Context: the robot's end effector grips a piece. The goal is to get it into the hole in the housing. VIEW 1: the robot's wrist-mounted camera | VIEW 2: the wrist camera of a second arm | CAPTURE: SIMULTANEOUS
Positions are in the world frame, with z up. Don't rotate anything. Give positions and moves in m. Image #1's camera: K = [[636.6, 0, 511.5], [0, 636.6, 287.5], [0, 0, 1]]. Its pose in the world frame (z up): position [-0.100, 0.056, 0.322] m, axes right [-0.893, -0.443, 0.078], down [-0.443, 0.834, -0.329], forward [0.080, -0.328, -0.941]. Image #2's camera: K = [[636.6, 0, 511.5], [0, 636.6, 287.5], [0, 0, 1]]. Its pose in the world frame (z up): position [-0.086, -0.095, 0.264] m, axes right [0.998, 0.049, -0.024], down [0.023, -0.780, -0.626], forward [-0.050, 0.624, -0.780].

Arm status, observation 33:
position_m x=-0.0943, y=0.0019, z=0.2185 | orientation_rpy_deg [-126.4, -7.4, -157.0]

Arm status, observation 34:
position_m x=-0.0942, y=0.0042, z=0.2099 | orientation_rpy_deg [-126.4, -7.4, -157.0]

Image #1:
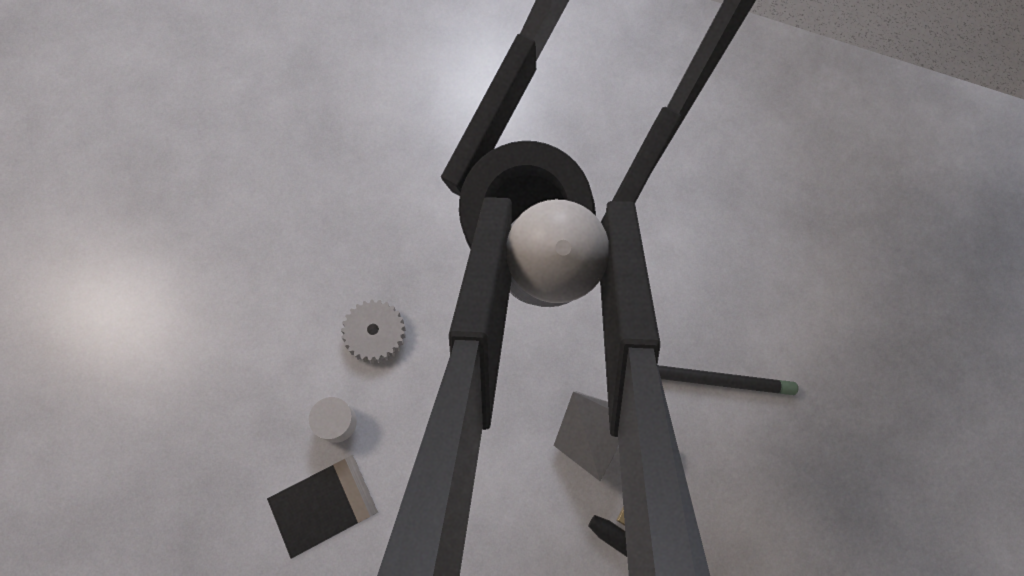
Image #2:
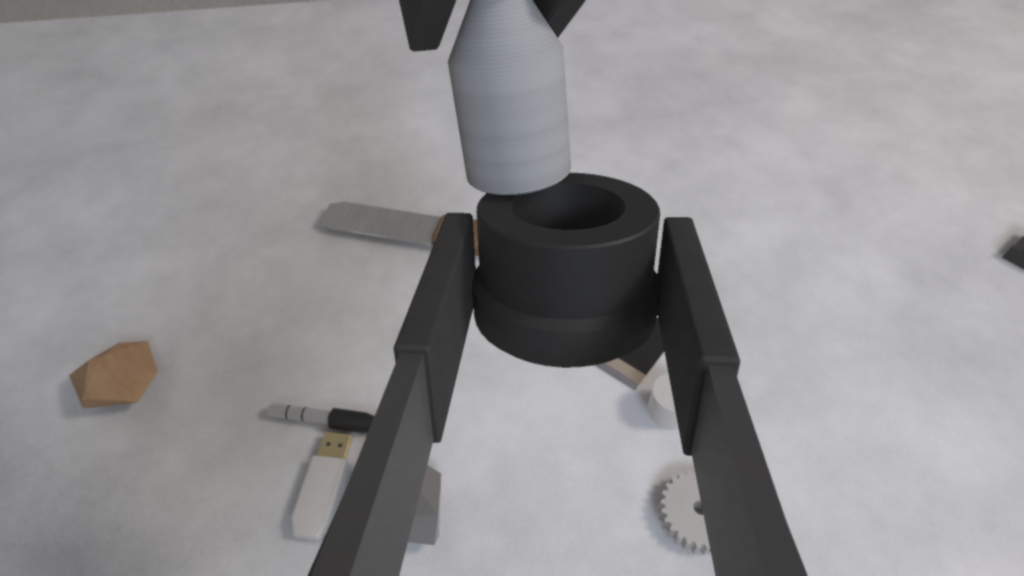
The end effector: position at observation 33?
x=-0.0943, y=0.0019, z=0.2185

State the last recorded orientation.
[-126.4, -7.4, -157.0]
